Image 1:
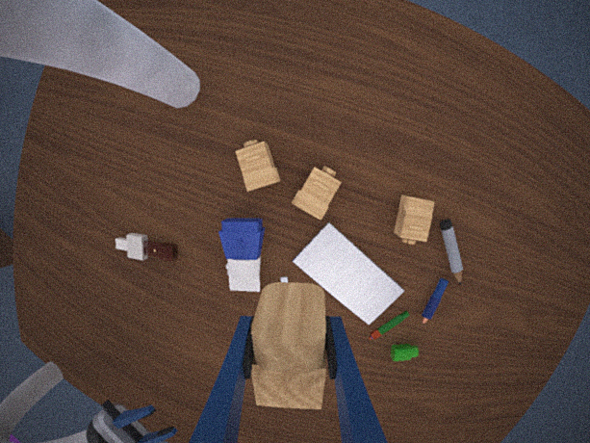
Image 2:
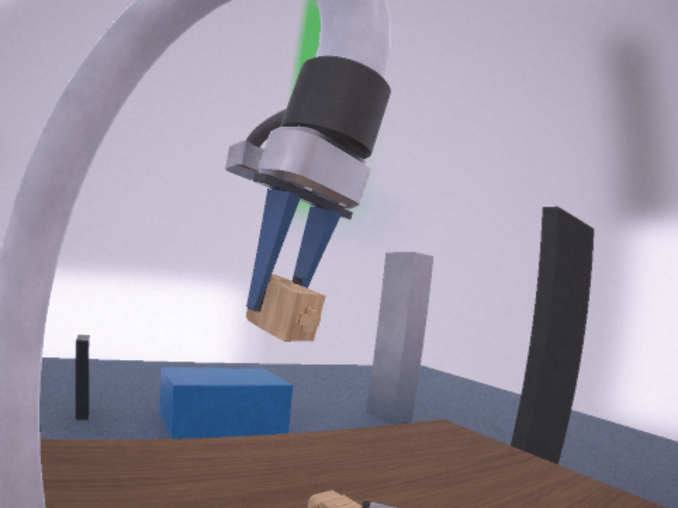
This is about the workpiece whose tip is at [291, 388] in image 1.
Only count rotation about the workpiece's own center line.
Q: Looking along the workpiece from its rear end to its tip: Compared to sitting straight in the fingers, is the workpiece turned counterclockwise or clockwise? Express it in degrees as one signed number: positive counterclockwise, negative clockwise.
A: -4
